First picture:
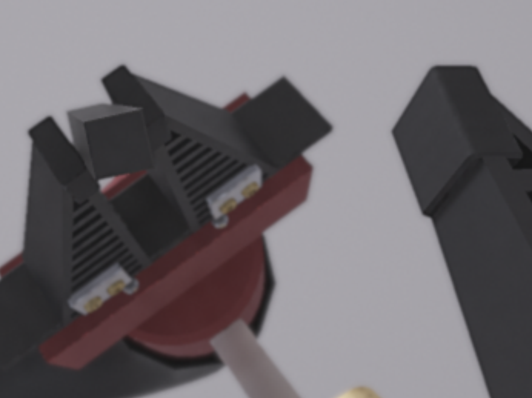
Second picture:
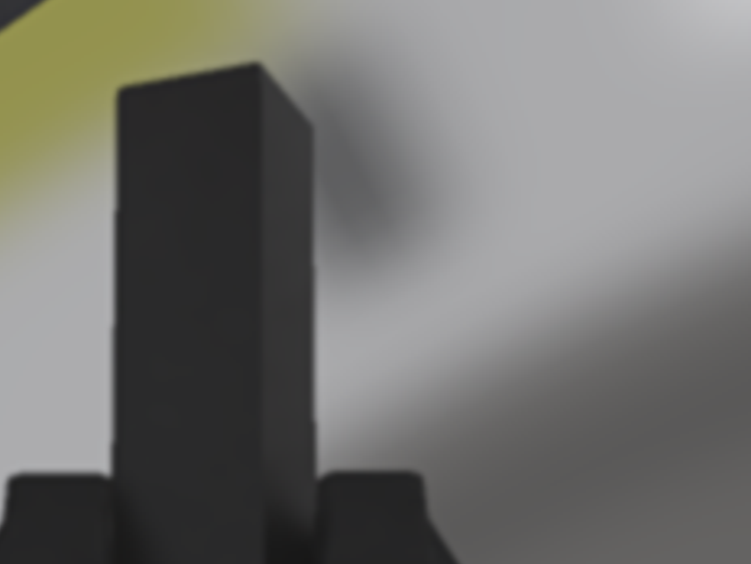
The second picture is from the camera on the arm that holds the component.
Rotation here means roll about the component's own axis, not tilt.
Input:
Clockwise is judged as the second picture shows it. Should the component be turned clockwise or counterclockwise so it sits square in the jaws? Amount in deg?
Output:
Clockwise, 23°

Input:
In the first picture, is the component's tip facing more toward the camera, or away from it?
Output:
Toward

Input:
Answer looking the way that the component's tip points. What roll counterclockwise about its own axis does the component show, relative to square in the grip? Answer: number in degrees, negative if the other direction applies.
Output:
23

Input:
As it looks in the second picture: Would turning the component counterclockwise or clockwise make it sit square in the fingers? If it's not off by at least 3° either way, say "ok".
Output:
Clockwise
